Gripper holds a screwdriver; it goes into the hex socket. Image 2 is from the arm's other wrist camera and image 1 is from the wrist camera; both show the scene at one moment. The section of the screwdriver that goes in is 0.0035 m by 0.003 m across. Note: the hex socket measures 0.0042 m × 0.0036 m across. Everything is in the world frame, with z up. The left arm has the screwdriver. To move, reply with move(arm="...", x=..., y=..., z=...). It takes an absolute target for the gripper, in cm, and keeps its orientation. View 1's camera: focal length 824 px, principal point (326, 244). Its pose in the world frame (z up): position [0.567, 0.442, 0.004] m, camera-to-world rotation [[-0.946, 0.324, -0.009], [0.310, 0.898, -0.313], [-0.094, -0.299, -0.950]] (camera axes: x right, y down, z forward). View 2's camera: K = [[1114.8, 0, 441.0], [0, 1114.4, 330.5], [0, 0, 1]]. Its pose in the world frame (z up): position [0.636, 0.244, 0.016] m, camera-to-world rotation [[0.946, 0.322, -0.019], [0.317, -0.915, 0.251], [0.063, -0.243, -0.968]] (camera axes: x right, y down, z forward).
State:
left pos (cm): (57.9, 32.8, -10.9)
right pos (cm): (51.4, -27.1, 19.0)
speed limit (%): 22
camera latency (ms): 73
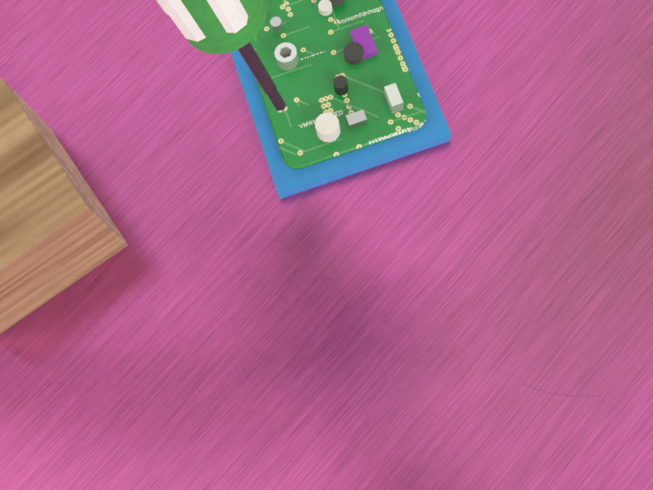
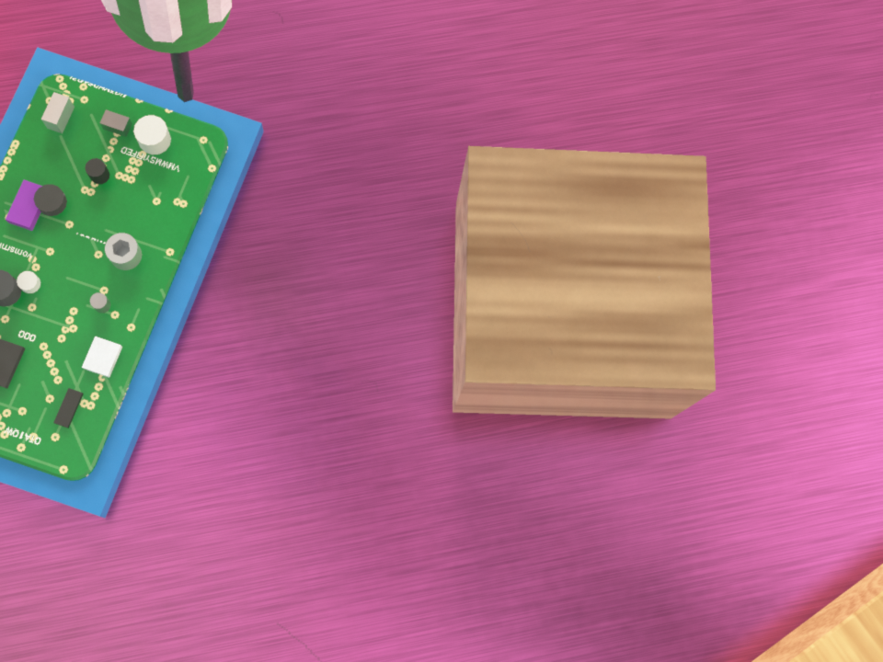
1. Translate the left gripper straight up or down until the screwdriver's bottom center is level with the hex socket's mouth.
move(arm="left", x=57.9, y=32.8, z=-13.3)
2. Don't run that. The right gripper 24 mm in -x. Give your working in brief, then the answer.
Now at (51.4, -27.1, 19.0)
Move by (-2.4, 0.0, 0.0)
x: 51.4 - 2.4 = 49.0
y: -27.1 + 0.0 = -27.1
z: 19.0 + 0.0 = 19.0
Answer: move(arm="right", x=49.0, y=-27.1, z=19.0)
